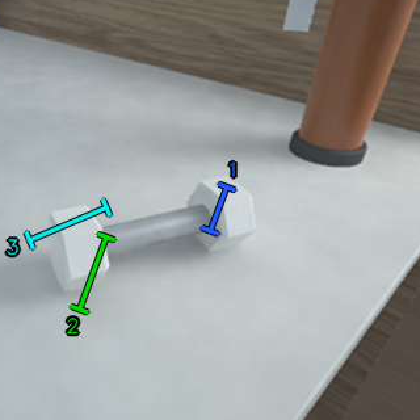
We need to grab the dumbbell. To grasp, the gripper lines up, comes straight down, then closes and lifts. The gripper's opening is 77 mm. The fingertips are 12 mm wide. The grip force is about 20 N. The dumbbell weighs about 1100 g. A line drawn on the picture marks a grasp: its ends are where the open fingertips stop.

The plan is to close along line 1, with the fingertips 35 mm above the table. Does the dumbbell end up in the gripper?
No.
